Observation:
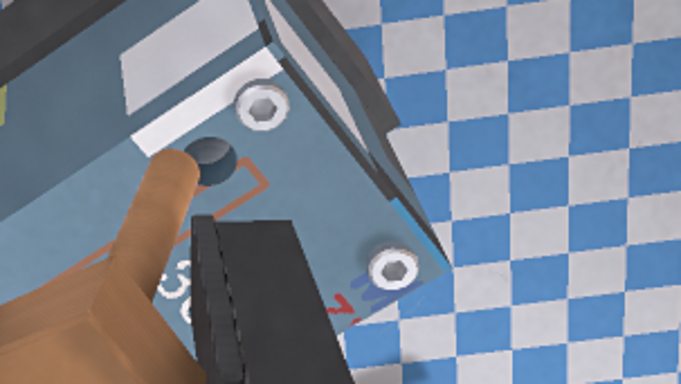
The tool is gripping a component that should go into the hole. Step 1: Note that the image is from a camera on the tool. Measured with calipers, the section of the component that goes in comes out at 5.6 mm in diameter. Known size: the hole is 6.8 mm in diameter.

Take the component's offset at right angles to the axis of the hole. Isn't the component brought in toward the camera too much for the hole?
Yes
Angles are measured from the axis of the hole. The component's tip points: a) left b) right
b
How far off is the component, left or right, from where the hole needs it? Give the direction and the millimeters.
4.0 mm left
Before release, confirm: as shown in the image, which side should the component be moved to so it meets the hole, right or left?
Right
